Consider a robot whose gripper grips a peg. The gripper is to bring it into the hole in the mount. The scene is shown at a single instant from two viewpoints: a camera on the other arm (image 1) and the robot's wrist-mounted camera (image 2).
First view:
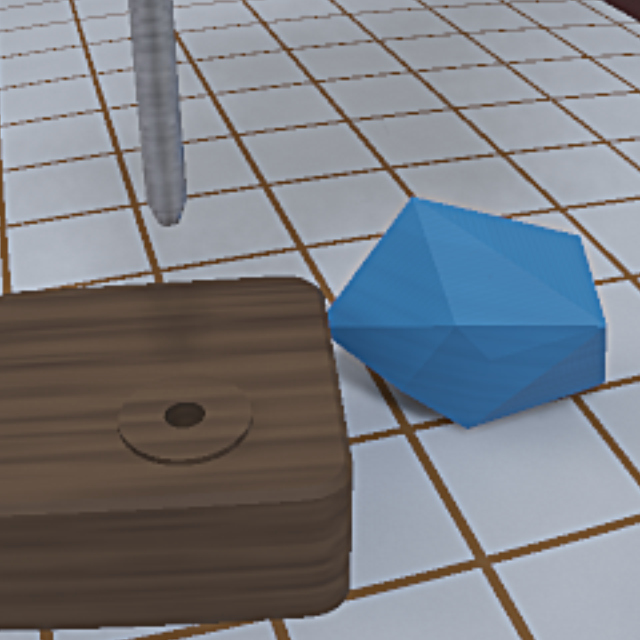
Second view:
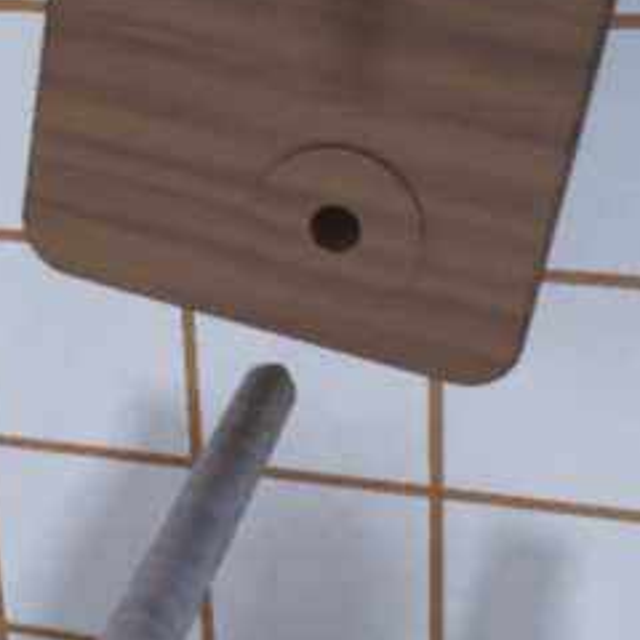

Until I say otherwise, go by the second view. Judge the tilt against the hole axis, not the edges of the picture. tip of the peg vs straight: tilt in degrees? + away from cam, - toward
+4.8°
